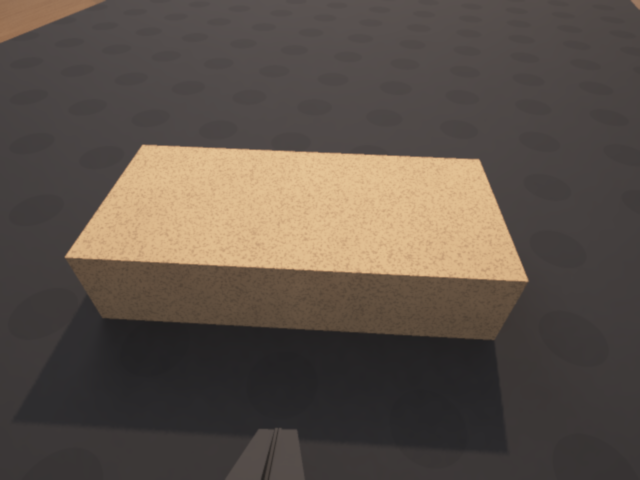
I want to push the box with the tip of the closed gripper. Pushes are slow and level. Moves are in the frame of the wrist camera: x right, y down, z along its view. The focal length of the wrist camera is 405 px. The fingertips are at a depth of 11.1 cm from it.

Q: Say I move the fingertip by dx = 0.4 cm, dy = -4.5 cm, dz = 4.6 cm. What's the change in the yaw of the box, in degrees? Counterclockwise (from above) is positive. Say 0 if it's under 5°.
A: 0

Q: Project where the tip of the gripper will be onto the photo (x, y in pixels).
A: (302, 266)

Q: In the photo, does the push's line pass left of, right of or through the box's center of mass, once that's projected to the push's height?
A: Through it
